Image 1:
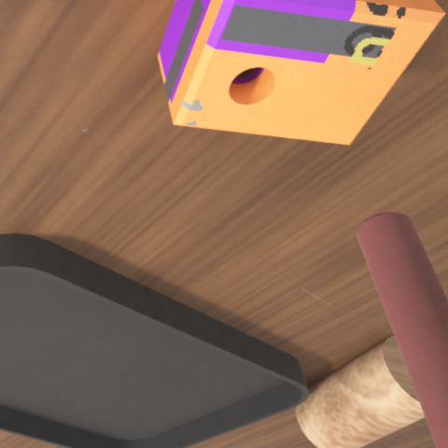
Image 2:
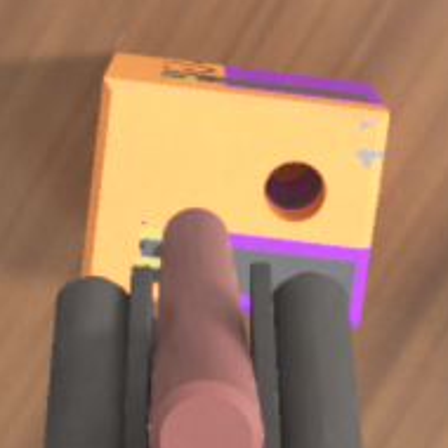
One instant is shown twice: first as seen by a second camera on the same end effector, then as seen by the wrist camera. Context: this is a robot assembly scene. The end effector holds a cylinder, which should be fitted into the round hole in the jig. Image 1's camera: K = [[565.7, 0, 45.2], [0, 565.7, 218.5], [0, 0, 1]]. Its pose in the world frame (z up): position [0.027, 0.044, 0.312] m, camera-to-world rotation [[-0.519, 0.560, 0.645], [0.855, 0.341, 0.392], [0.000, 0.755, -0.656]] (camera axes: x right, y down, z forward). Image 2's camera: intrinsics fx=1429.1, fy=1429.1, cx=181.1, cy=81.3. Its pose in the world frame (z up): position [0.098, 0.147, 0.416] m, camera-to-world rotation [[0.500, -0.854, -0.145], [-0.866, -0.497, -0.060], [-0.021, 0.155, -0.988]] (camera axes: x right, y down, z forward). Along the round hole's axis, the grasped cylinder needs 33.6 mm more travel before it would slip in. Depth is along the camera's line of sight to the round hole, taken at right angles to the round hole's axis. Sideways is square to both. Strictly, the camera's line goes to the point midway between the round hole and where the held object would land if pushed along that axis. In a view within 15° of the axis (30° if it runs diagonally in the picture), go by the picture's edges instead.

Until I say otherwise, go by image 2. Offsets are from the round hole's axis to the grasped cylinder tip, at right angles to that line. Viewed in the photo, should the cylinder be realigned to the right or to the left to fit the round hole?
Right
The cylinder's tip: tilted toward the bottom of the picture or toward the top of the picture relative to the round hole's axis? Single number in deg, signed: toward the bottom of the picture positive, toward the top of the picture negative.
+4
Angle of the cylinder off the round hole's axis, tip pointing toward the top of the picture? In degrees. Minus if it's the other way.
-4
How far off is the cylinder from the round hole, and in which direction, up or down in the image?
2 mm up
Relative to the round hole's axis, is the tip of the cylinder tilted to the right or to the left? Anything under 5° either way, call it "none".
none
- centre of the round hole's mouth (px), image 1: (252, 86)
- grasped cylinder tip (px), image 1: (381, 224)
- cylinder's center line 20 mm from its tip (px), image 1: (429, 338)
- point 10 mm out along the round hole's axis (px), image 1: (264, 118)
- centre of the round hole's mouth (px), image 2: (294, 191)
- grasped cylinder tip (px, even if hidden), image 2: (195, 239)
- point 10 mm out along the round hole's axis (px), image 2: (299, 208)
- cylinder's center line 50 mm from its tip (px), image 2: (201, 358)
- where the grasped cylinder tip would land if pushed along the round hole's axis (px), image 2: (198, 176)
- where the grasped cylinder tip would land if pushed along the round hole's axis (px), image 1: (316, 96)
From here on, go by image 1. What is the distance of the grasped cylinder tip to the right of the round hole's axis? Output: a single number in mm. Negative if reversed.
+10
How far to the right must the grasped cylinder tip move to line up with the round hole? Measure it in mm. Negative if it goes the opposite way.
-10
